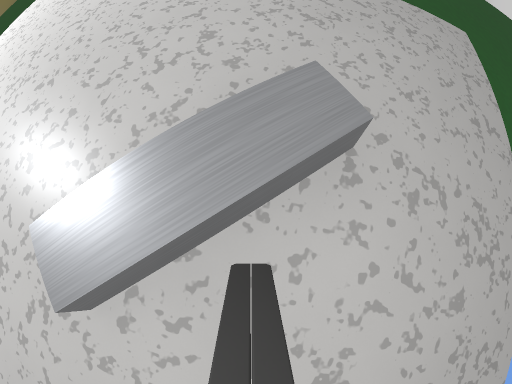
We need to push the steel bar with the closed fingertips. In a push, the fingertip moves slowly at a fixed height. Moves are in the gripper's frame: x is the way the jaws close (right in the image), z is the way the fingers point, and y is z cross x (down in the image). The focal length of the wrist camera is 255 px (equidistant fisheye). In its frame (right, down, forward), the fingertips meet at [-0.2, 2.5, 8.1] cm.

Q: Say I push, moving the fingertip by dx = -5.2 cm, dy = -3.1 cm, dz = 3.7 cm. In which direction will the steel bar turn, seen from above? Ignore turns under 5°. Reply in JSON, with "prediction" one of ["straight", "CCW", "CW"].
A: {"prediction": "CW"}

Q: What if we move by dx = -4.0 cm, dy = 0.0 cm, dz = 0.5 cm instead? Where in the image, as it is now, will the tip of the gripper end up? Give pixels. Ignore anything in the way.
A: [141, 252]

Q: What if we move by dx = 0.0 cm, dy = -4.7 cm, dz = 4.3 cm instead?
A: [251, 97]
